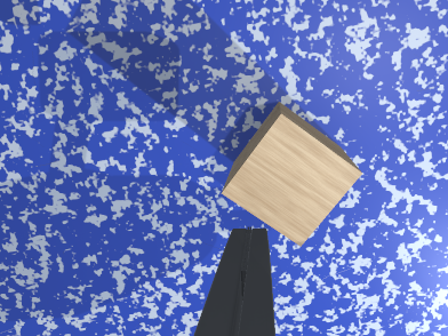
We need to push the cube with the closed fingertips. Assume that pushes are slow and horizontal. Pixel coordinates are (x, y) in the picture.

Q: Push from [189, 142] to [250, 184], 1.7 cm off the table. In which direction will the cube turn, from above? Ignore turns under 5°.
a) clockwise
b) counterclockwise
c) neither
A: b

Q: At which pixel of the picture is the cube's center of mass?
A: [288, 167]

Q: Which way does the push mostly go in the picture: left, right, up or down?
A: right
